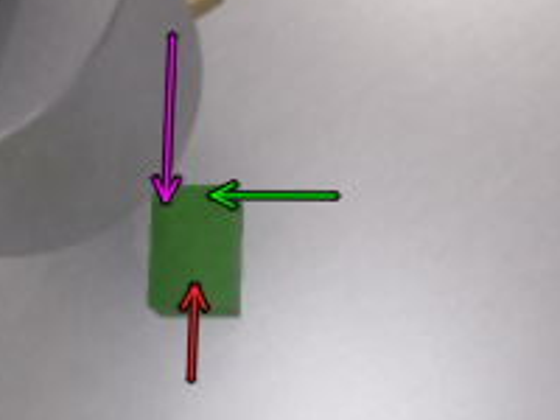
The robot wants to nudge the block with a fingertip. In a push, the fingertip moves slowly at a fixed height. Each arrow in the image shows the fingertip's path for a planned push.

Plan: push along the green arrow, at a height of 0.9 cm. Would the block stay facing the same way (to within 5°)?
No

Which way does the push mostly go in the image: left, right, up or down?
left
